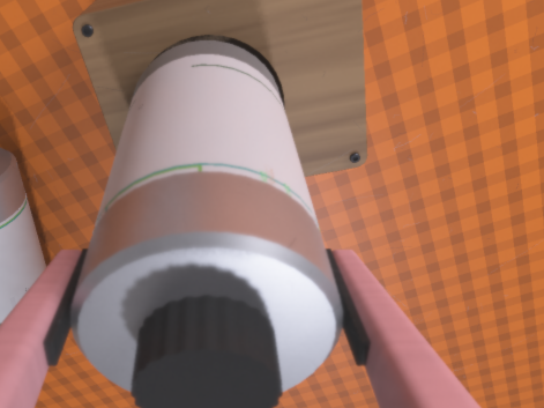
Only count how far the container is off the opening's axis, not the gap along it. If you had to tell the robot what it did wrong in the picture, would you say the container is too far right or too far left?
I'd say it's too far left.
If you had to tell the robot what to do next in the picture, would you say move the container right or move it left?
I'd say move it right.
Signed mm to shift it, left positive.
-1.3 mm
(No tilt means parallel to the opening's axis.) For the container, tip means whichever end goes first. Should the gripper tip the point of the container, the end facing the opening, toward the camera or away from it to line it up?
Away from it
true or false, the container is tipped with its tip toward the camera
true
